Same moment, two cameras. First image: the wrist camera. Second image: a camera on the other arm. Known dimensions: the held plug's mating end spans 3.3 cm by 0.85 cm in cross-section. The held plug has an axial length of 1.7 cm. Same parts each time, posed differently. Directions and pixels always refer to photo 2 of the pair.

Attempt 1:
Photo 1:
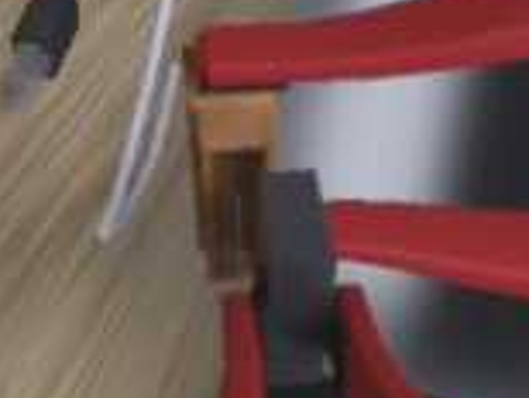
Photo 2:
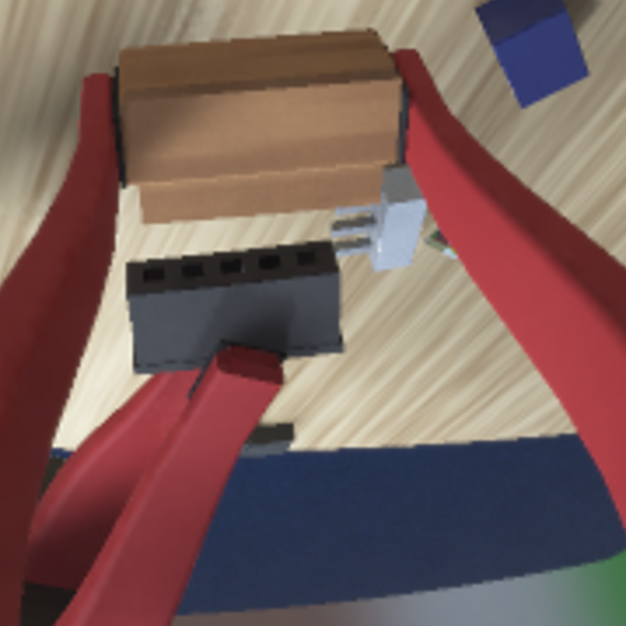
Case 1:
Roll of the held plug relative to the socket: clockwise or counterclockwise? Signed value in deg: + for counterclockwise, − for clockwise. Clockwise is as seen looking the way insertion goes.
0
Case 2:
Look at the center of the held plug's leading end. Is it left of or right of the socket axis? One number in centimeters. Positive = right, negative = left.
-0.45
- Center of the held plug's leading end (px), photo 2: [231, 266]
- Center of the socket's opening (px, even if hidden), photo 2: [258, 193]

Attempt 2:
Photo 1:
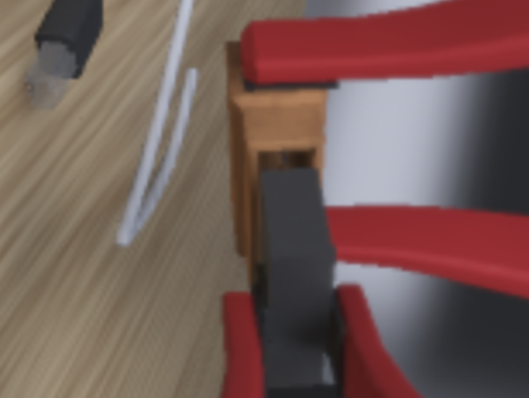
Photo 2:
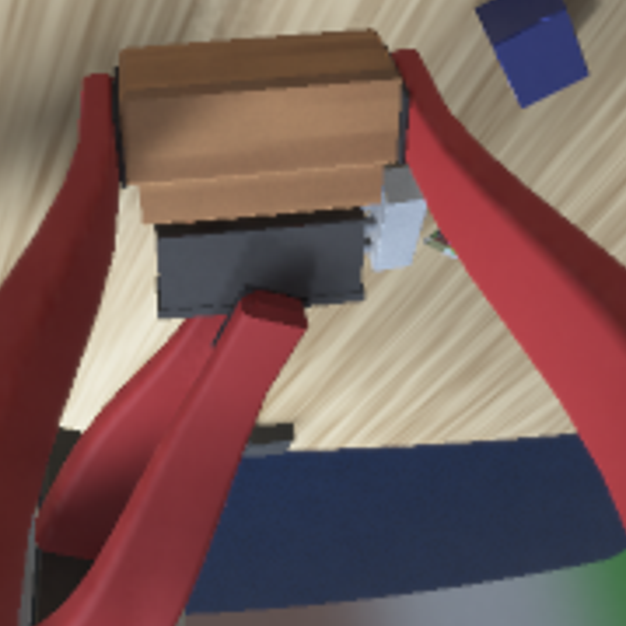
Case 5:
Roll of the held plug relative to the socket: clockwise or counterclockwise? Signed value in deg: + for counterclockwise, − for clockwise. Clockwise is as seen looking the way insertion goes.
0
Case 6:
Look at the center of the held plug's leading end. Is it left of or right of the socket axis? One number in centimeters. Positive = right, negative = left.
0.00
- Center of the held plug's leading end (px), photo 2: [258, 212]
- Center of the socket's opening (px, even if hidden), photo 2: [258, 193]

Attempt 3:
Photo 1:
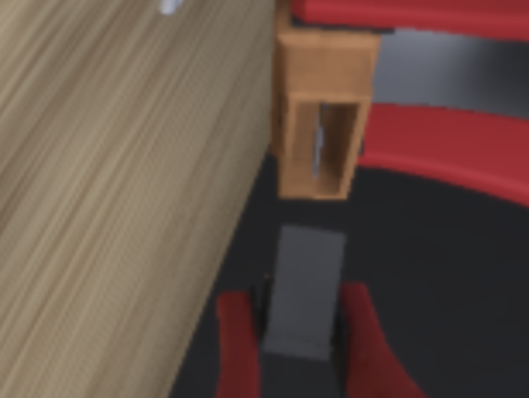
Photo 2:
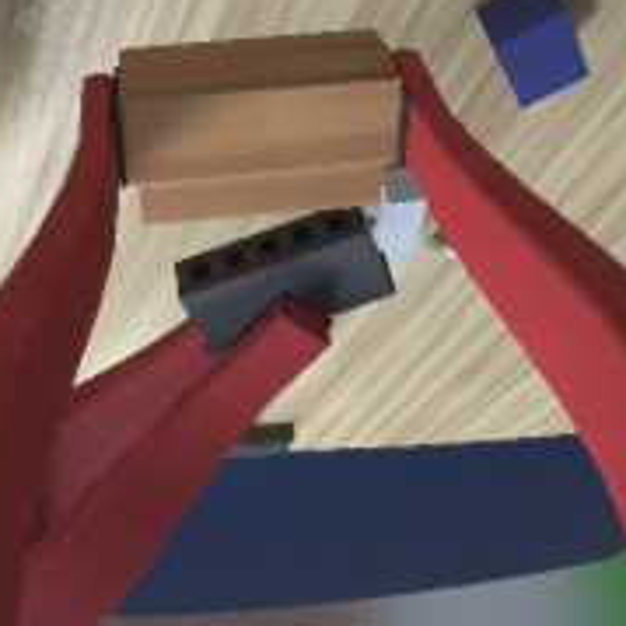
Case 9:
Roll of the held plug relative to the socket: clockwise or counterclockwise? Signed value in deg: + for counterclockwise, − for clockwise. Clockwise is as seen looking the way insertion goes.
0
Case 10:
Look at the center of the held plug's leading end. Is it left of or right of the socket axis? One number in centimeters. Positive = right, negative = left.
0.14
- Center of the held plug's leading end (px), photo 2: [267, 247]
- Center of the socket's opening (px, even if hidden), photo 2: [258, 193]
